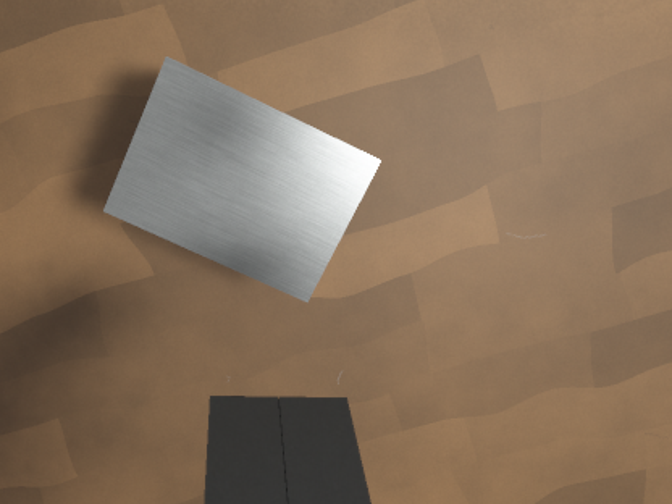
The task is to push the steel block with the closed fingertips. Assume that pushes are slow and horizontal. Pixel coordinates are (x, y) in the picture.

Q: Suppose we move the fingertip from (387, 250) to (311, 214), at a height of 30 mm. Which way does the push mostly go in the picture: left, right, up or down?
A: left

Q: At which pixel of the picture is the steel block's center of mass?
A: (239, 179)

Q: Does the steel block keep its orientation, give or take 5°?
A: Yes.
